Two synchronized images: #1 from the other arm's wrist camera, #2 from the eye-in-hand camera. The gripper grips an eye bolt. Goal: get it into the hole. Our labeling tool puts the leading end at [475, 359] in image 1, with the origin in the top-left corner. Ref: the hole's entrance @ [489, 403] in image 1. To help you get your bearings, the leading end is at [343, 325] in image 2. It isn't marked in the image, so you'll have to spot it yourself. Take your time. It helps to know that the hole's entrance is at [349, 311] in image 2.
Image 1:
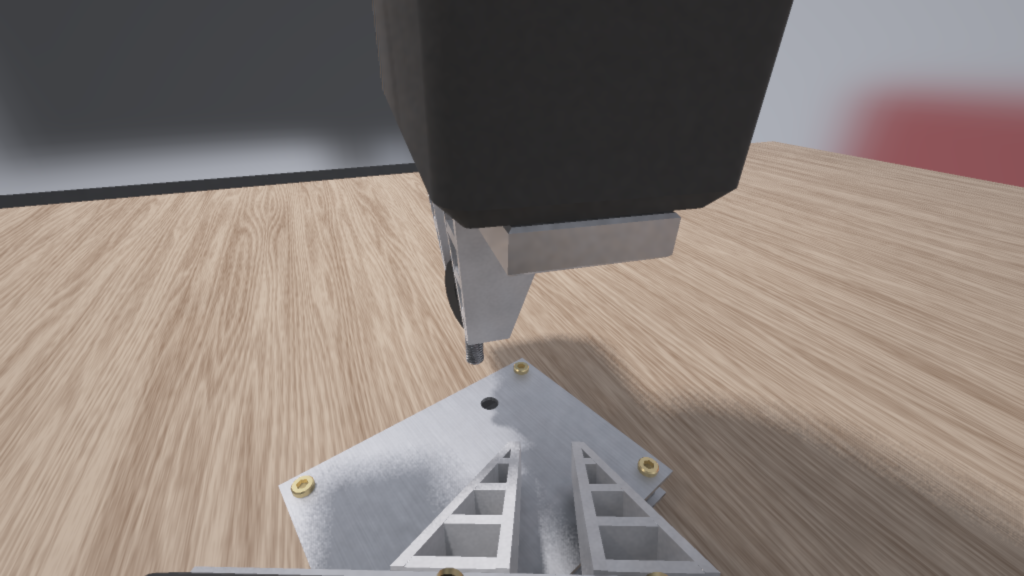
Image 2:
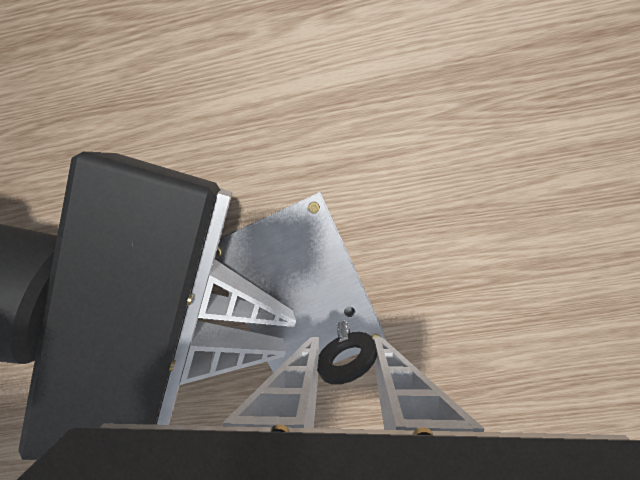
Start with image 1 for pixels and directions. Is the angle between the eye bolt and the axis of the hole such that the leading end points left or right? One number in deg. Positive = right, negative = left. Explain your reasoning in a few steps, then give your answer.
Leading end at [475, 359]
10 mm back along its center line: [474, 334]
If it were straight, that would be at [474, 334]
The difference has a component of 0.3 px left
At about 3.16 px/mm, that's 0.3 / 3.16 = 0.1 mm
Its back end leans asin(0.1 / 10) = 1° that way, so its leading end points right
=> 1
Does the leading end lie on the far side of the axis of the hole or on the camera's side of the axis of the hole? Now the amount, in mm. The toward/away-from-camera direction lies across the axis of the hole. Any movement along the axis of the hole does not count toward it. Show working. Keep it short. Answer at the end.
Image 1: leading end at [475, 359], hole at [489, 403]
Image 2: leading end at [343, 325], hole at [349, 311]
Let g be the gap along the axis, d the offset away from image 1's camera, and s the offset to the right in image 1
s ≈ -4.8 mm
In image 1 it looks 14.0 mm out along the axis: 0.71 g + 0.7 d + 0.01 s = 14.0
In image 2 it looks -3.8 mm across the axis (right is positive): 0.95 d - 0.3 s = -3.8
Solving: g = 25.2 mm, d = -5.5 mm
=> 5.5 mm to the camera's side
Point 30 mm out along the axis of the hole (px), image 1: [488, 337]
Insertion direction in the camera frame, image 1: [-0.02, 0.87, 0.49]
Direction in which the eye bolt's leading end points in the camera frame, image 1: [-0.01, 0.88, 0.47]
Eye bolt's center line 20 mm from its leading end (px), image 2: [345, 350]
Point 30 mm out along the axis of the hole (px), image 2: [352, 342]
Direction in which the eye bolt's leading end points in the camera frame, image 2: [0.01, -0.21, 0.98]
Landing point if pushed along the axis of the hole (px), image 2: [342, 302]
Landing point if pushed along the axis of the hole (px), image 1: [476, 414]
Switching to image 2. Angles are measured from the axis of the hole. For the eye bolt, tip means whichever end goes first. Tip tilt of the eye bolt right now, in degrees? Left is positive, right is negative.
+2°
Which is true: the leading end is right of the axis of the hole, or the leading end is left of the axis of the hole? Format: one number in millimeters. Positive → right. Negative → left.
-3.9
